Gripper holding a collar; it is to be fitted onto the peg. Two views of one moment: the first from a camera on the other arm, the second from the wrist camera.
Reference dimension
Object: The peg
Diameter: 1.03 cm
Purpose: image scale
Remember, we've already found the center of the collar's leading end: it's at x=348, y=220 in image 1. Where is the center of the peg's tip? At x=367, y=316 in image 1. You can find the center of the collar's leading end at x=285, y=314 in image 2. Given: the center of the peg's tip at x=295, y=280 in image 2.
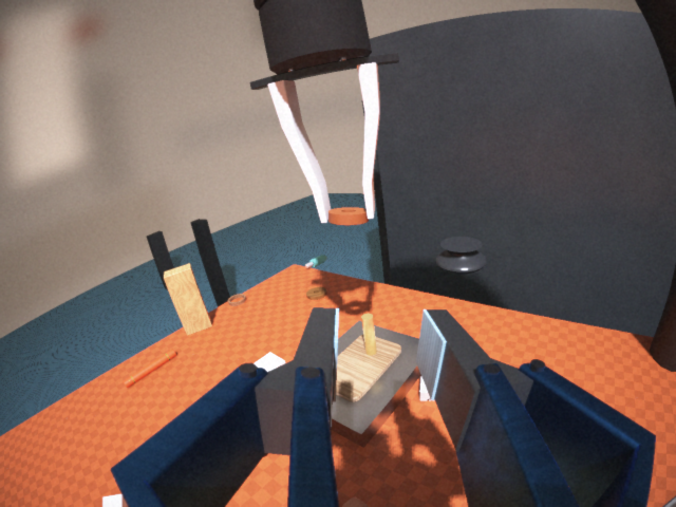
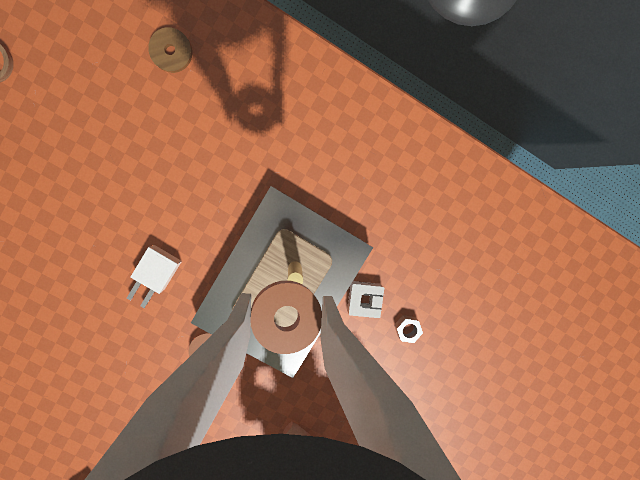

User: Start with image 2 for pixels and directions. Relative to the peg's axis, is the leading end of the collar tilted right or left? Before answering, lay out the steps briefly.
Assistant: Leading end at x=285, y=314
10 mm back along its center line: x=287, y=320
If it were straight, that would be at x=284, y=321
The difference has a component of 2.6 px right
At about 2.36 px/mm, that's 2.6 / 2.36 = 1.1 mm
Its tail end leans asin(1.1 / 10) = 6° that way, so its leading end points left
So: Left

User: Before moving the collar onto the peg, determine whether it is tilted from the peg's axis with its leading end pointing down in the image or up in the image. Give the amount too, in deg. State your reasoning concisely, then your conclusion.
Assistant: Leading end at x=285, y=314
10 mm back along its center line: x=287, y=320
If it were straight, that would be at x=284, y=321
The difference has a component of 1.7 px up in the image
At about 2.27 px/mm, that's 1.7 / 2.27 = 0.7 mm
Its tail end leans asin(0.7 / 10) = 4° that way, so its leading end points down in the image
So: Down, 4°

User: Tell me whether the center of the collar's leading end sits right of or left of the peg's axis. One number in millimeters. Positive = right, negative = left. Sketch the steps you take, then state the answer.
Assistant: Leading end at x=285, y=314, peg at x=295, y=280
Gap along the axis ≈ 85.8 mm
Pushed straight on, it lands at x=287, y=273
Its miss has a component of 7.9 px left
Scale that way ≈ 1.53 px/mm
Offset = 7.9 / 1.53 = 5.2 mm
So: -5.2

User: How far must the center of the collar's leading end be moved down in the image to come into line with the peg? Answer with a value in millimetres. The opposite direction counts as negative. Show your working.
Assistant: Leading end at x=285, y=314, peg at x=295, y=280
Gap along the axis ≈ 85.8 mm
Pushed straight on, it lands at x=287, y=273
Its miss has a component of 6.7 px up in the image
Scale that way ≈ 1.49 px/mm
Offset = 6.7 / 1.49 = 4.5 mm
So: 4.5
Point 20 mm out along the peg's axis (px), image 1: x=364, y=297
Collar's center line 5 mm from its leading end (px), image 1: x=348, y=214
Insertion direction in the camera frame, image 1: [0.15, 0.91, 0.38]
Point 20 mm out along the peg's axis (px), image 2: x=295, y=287
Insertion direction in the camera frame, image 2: [-0.07, -0.13, 0.99]
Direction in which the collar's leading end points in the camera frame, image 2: [-0.18, -0.06, 0.98]
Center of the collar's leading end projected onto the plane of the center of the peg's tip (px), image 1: x=361, y=314
